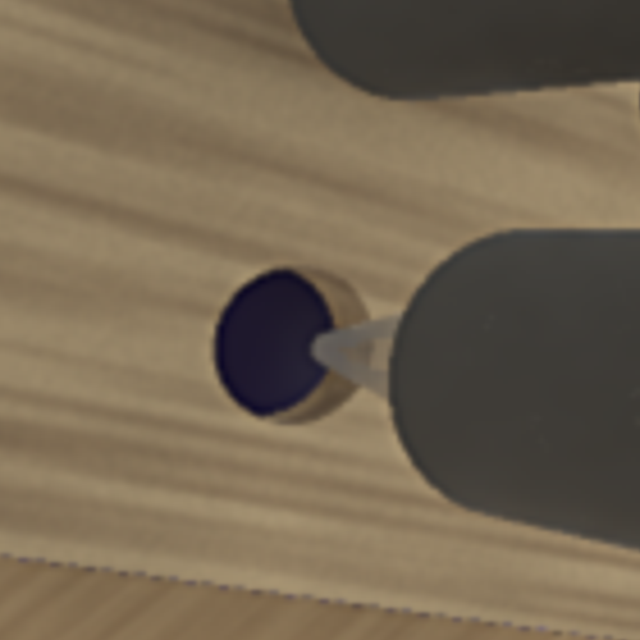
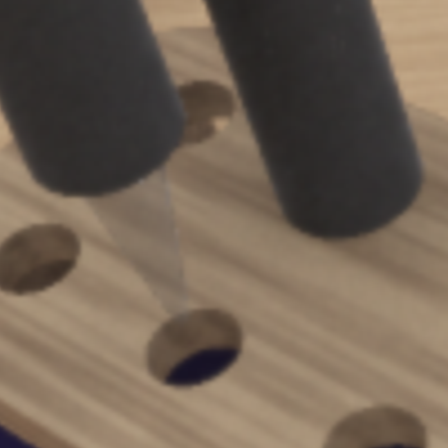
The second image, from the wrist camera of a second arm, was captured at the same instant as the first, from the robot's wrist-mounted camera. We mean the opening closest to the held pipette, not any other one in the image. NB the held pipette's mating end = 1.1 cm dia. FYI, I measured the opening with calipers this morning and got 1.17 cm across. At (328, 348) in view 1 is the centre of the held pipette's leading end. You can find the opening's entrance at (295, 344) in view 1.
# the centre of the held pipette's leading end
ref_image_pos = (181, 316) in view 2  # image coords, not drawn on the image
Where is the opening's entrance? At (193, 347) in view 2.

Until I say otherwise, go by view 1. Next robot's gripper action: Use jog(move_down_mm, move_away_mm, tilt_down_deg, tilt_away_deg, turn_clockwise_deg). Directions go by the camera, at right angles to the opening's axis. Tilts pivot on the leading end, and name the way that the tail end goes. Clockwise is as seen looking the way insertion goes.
jog(0.0, -0.1, 0, 0, 0)
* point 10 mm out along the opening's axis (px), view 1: (355, 352)
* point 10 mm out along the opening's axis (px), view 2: (168, 288)
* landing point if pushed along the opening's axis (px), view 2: (194, 347)
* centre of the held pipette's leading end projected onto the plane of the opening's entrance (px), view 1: (296, 344)
